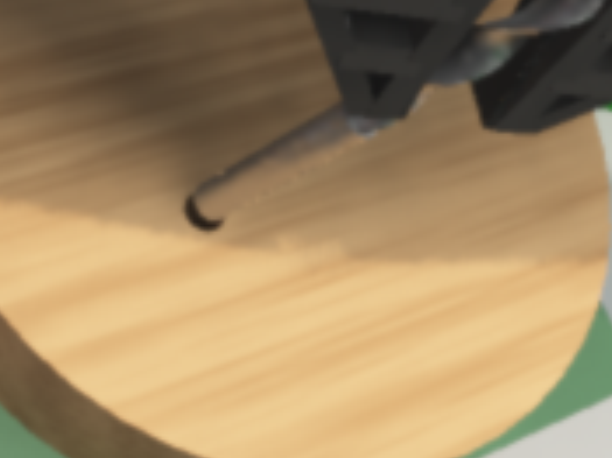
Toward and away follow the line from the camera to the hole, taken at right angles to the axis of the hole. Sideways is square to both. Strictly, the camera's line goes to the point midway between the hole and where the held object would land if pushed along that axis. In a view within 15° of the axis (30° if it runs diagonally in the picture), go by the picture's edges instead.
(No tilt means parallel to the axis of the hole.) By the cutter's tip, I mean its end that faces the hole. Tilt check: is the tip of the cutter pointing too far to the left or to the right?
left
